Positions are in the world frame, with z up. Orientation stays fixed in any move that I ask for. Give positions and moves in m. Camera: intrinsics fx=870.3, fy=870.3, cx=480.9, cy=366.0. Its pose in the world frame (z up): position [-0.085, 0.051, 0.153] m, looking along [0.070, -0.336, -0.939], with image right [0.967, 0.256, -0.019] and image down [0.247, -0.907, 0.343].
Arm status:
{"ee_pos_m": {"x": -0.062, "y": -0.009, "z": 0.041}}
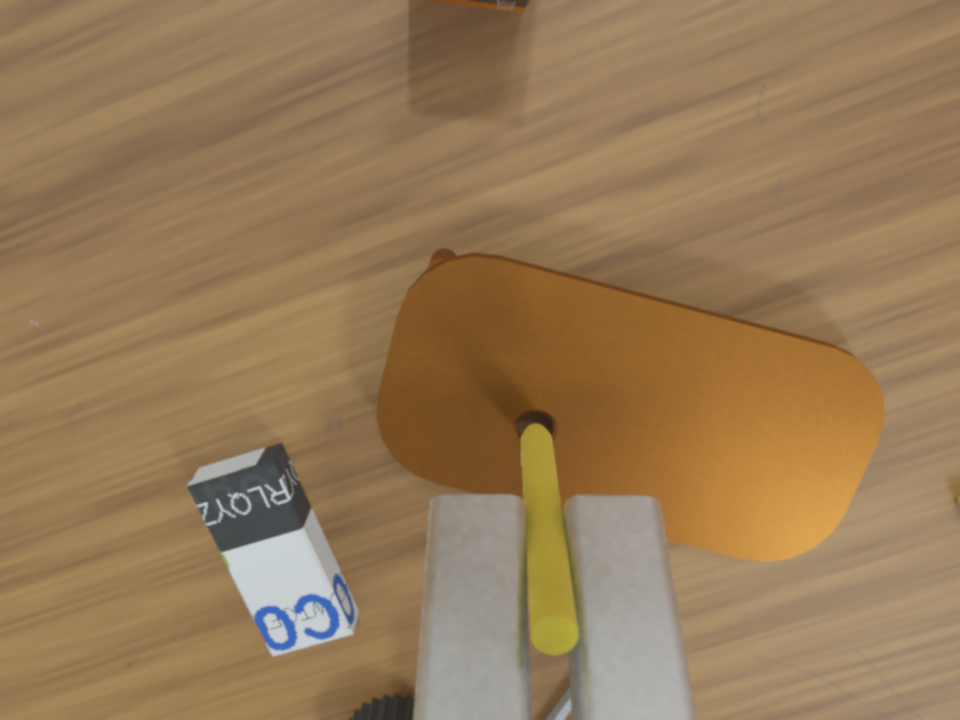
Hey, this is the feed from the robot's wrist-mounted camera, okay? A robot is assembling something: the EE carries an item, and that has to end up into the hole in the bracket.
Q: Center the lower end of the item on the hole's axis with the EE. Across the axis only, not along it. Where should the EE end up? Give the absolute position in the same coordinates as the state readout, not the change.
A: {"x": -0.062, "y": -0.009, "z": 0.041}
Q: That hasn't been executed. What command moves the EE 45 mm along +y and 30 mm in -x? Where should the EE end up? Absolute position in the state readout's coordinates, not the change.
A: {"x": -0.092, "y": 0.036, "z": 0.041}
